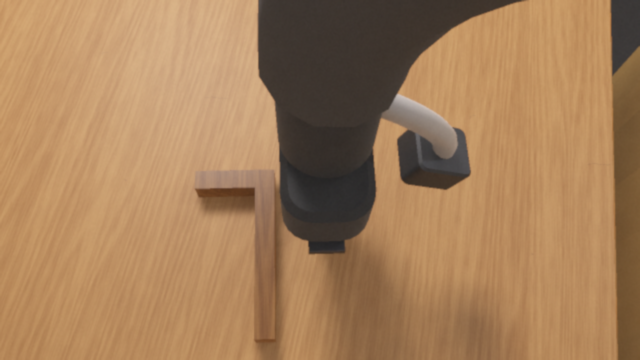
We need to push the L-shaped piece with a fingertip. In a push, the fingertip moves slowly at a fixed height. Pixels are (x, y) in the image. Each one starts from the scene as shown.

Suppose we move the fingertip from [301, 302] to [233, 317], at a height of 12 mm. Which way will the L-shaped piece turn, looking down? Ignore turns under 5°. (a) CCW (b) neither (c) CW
c

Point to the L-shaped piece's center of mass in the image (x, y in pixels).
[254, 233]

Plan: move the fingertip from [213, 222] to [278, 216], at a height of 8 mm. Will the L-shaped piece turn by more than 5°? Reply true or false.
true

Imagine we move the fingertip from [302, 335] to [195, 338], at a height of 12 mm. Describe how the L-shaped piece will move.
It slides, and turns clockwise by about 35° (seen from above).
